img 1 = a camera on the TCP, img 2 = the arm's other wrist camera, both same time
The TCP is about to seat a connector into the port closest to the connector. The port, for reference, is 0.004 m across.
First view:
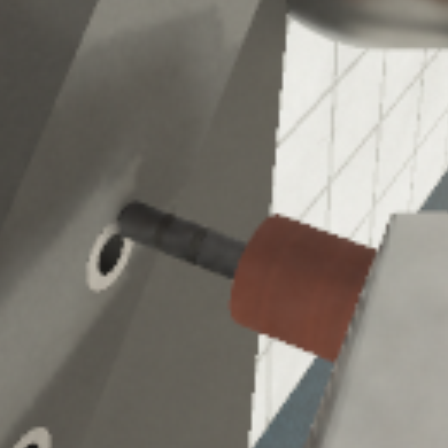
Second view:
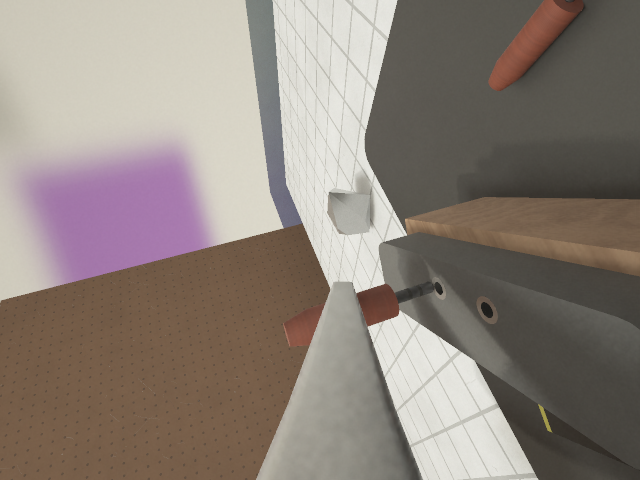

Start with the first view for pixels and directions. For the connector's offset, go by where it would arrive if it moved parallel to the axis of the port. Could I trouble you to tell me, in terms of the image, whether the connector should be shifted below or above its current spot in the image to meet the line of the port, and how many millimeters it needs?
Below, 3.5 mm

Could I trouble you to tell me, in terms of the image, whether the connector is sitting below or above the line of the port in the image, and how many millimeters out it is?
Above, 3.5 mm
